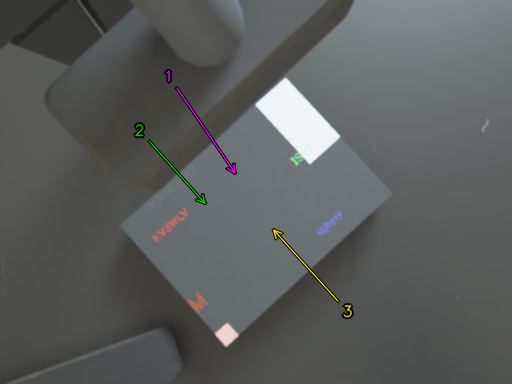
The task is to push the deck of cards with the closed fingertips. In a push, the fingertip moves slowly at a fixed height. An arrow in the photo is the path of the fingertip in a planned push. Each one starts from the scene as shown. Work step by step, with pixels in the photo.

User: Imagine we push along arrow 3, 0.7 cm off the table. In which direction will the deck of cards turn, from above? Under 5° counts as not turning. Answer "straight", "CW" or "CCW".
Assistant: Center of mass: (256, 210)
Path: (338, 301) to (273, 230)
The line of the push goes through the center of mass.
That leaves almost no lever to turn it.
Answer: straight

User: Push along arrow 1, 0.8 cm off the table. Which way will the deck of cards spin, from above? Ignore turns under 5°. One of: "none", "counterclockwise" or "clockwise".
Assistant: Center of mass: (256, 210)
Path: (176, 87) to (235, 172)
Looking along the push, its line passes 0.2 cm left of the center of mass.
That leaves almost no lever to turn it.
Answer: none
